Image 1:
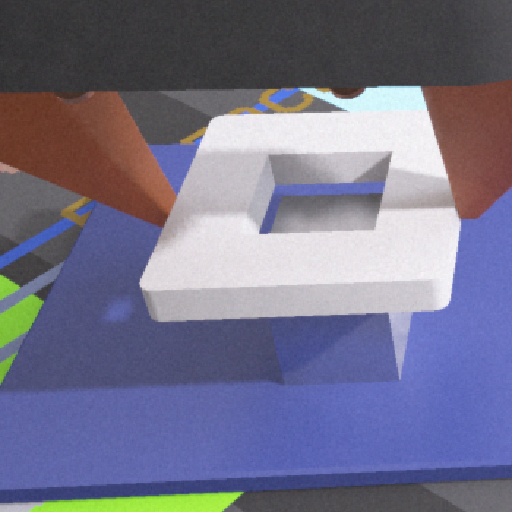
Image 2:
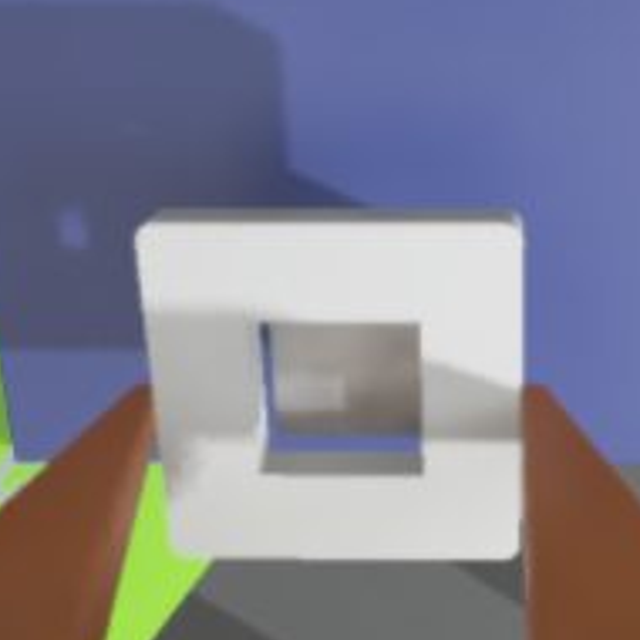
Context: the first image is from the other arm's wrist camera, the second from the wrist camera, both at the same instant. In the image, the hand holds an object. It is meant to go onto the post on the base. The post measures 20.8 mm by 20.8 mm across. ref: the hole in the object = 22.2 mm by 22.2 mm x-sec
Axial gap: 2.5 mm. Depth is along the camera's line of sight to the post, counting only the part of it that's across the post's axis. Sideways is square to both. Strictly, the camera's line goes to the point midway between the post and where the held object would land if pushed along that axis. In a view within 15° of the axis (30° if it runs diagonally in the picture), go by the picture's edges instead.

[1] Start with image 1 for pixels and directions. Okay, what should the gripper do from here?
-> It's lined up and straight, so guide it straight on.

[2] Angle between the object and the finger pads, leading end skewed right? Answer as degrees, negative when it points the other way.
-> 1

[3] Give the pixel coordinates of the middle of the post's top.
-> x=330, y=230

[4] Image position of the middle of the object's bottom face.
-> x=325, y=222

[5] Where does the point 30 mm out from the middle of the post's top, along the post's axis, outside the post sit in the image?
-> x=303, y=93

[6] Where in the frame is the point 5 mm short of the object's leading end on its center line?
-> x=321, y=200

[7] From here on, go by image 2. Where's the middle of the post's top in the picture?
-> x=348, y=367

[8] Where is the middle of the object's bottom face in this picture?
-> x=344, y=378

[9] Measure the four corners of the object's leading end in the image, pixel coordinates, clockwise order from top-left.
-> x=151, y=207, x=521, y=208, x=518, y=531, x=185, y=529

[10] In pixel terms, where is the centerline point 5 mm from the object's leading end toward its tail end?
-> x=339, y=393

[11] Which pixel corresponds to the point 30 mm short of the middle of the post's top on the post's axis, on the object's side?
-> x=316, y=473

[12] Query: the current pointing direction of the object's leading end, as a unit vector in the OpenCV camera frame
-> [0.01, -0.35, 0.94]

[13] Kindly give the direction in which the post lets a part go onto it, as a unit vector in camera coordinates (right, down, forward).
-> [0.00, -0.34, 0.94]

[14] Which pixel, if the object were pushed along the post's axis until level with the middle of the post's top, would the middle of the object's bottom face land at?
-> x=346, y=370

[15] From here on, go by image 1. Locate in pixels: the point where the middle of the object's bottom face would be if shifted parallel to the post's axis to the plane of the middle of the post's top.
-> x=328, y=232

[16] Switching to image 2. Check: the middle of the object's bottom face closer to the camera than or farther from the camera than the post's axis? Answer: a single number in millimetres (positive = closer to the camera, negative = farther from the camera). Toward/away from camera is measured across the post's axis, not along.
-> -0.6
